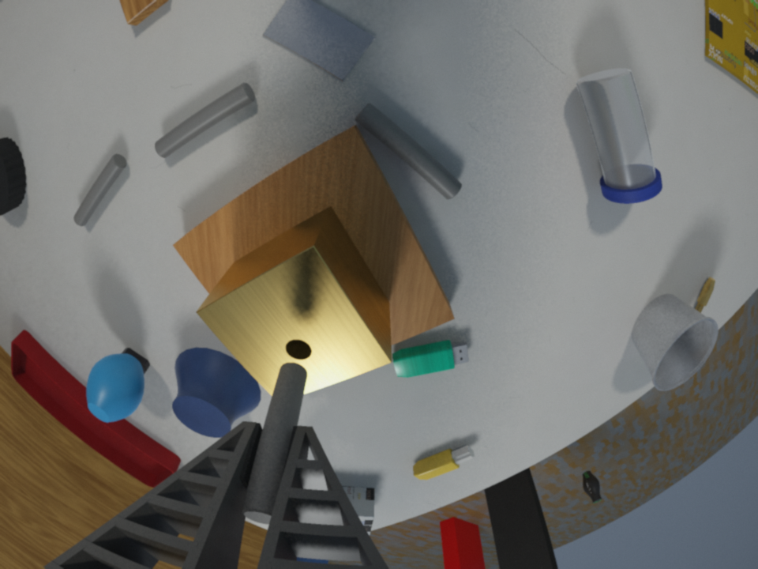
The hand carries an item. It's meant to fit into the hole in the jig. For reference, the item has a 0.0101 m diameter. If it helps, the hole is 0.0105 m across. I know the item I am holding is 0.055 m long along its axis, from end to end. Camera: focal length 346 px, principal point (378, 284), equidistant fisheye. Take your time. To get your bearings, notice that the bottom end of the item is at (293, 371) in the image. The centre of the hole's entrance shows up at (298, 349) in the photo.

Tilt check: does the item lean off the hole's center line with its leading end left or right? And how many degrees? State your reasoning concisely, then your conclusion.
Leading end at (293, 371)
50 mm back along its center line: (264, 501)
If it were straight, that would be at (262, 500)
The difference has a component of 2.5 px right
At about 3.87 px/mm, that's 2.5 / 3.87 = 0.6 mm
Its rear end leans asin(0.6 / 50) = 1° that way, so its leading end points left
Final answer: left, 1°

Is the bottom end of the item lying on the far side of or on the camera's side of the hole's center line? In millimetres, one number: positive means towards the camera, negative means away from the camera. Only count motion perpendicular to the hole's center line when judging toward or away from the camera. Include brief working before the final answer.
Leading end at (293, 371), hole at (298, 349)
Gap along the axis ≈ 13.0 mm
Pushed straight in, it lands at (300, 347)
Its miss has a component of 2.5 px towards the camera
Scale that way ≈ 1.92 px/mm
Offset = 2.5 / 1.92 = 1.3 mm
Final answer: 1.3

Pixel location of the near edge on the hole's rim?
(301, 340)

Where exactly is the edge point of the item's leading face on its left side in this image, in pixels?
(281, 367)
